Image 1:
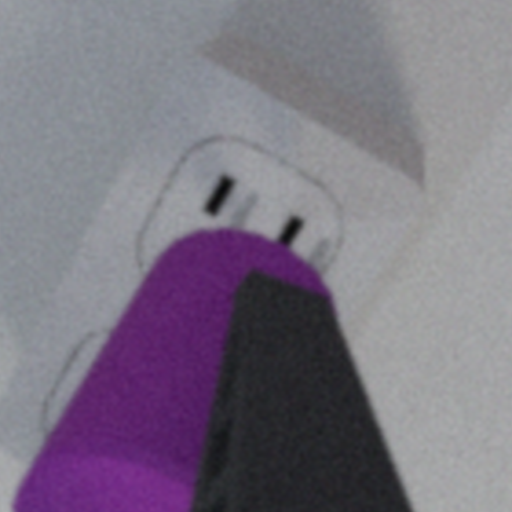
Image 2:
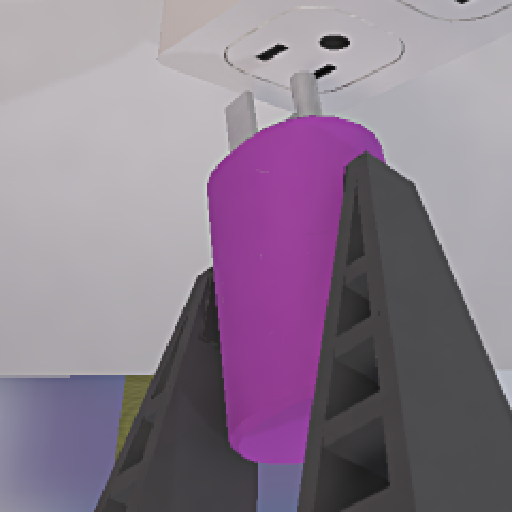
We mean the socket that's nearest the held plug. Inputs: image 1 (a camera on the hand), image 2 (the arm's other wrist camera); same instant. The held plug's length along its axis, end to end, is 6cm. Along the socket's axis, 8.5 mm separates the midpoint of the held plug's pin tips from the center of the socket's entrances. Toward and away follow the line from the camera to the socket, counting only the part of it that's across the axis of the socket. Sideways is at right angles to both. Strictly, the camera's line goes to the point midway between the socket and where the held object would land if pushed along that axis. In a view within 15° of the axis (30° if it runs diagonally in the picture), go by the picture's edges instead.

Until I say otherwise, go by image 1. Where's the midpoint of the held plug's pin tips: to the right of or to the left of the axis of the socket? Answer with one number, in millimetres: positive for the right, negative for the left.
+4.6
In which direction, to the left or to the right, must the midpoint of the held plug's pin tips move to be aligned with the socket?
left
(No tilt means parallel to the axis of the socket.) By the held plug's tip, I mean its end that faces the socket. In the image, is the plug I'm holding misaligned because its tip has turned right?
Yes
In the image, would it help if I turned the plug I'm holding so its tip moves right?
No
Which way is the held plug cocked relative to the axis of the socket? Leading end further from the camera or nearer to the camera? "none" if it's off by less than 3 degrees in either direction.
nearer
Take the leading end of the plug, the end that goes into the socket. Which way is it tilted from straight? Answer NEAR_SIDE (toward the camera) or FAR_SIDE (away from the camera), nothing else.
NEAR_SIDE
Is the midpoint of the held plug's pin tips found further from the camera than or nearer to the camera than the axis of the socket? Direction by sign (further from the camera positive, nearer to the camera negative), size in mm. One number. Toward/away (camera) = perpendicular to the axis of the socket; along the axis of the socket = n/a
-4.0
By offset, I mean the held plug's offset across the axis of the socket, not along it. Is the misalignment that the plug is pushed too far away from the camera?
No
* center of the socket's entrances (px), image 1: (238, 241)
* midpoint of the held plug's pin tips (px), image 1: (266, 250)
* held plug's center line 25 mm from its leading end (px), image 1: (217, 354)
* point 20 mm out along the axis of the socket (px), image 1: (215, 289)
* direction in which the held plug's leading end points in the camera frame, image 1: [0.24, -0.44, 0.86]
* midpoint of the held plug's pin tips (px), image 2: (281, 94)
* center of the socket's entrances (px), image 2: (314, 53)
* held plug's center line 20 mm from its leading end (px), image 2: (297, 184)
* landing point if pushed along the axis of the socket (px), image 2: (283, 55)
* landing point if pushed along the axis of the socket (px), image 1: (273, 231)
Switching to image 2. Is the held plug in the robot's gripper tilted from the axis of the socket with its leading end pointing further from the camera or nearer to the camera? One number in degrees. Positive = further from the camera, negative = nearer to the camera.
+13
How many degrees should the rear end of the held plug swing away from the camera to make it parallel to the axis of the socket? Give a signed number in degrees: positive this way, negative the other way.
+13
